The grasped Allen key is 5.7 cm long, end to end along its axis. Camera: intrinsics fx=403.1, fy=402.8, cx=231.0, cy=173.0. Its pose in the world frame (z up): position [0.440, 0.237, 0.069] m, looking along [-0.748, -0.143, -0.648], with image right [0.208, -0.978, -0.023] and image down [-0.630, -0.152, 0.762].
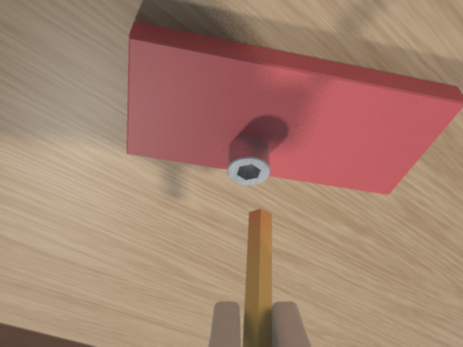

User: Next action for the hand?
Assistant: Swing the grasped Allen key's tail end 2.3° to the right and 3.9° away from the viewer, pivoting on its tip. Turn it 12.0° clockwise, as seen from its tail end. Shift the grasped Allen key 3.2 mm to the left and 3.3 mm away from the viewer. Then slide it straight in.

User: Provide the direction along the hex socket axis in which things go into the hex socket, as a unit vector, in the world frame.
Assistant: [0.00, 0.00, -1.00]

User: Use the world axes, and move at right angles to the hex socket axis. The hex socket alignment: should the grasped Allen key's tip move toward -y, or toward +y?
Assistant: +y

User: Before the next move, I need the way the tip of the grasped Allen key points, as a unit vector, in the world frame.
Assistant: [-0.06, -0.06, -1.00]

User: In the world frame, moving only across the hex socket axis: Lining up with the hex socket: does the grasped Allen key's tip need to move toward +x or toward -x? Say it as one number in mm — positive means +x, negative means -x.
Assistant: -4.0
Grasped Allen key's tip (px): (260, 215)
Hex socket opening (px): (248, 172)
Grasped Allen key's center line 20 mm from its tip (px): (258, 279)
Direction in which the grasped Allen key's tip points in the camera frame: [0.07, -0.72, 0.69]
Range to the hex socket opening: 12.9 cm
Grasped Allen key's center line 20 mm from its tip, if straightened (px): (261, 281)
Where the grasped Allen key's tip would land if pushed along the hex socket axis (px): (258, 165)
